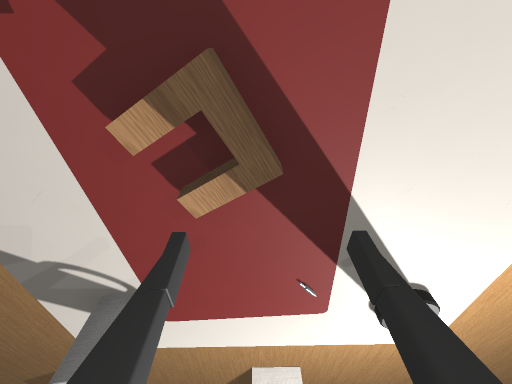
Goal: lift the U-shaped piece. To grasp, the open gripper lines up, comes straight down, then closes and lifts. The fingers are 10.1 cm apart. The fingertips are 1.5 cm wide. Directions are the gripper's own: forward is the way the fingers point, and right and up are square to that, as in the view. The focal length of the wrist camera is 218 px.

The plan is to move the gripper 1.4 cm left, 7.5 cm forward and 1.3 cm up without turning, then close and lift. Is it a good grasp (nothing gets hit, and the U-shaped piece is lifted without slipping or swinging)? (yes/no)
yes

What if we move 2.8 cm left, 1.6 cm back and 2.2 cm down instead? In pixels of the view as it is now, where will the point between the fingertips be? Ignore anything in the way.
(224, 286)

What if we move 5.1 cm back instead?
(276, 326)
